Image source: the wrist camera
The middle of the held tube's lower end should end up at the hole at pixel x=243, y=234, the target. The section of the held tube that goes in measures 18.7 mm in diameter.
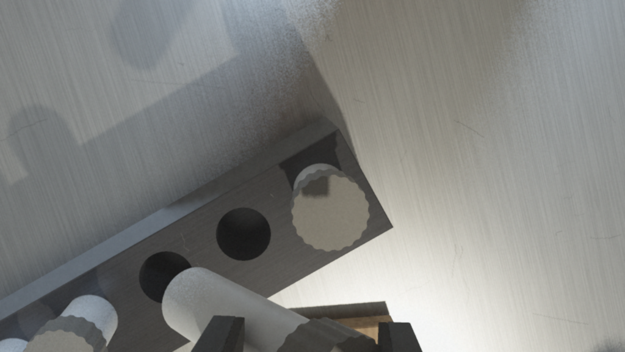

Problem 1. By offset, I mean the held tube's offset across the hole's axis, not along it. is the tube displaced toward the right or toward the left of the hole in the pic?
toward the left

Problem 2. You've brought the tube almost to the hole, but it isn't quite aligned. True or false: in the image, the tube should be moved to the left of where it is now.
False

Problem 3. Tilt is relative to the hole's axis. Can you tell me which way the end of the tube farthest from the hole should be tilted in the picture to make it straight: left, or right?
Left

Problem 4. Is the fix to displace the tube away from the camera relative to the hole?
No
